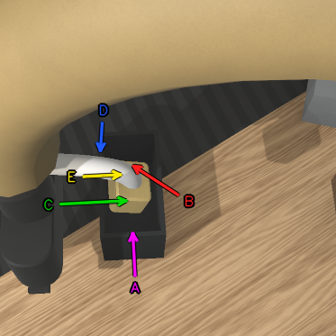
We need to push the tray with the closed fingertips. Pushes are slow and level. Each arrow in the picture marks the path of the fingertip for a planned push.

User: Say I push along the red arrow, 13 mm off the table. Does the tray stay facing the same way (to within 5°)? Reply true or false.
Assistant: false

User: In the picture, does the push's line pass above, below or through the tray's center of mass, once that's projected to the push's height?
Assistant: Above it

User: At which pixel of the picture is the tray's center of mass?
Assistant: (130, 198)

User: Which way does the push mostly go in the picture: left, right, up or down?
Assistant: left

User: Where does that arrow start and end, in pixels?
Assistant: From (177, 194) to (133, 166)
